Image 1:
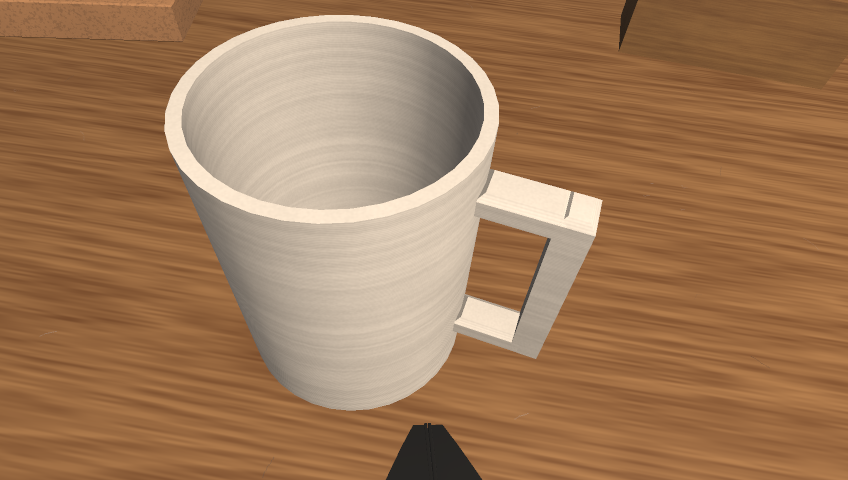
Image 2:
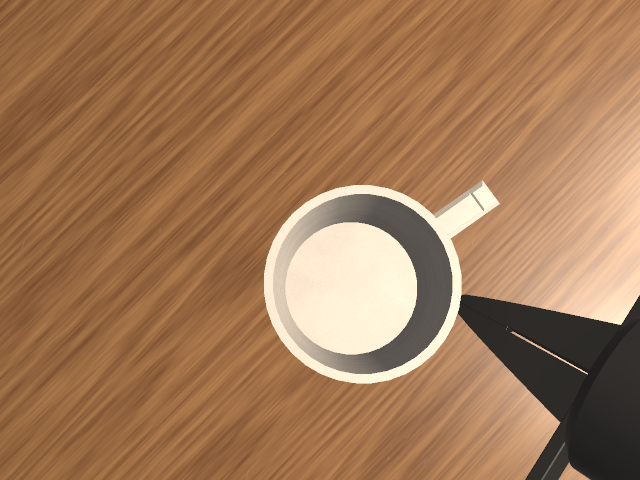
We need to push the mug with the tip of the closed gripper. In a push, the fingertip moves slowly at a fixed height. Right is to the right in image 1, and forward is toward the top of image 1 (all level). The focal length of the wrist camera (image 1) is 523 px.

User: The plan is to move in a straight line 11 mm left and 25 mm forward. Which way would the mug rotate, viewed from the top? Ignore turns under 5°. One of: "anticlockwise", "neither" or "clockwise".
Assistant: neither

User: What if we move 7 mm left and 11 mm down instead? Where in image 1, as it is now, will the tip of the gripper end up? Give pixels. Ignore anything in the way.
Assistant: (402, 443)

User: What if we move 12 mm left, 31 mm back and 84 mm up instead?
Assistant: (373, 455)
